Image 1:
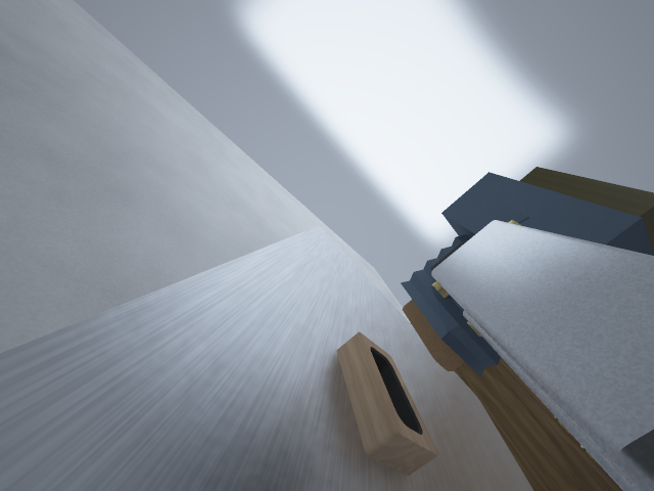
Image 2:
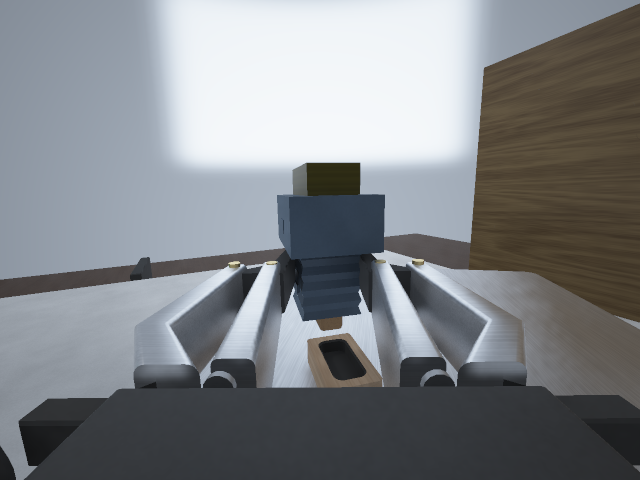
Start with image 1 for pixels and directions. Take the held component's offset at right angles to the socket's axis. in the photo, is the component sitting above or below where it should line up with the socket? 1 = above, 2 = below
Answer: 1
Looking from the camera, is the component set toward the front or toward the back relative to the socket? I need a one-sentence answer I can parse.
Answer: It is set toward the front.
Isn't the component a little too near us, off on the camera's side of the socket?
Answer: Yes
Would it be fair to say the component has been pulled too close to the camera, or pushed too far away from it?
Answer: pulled
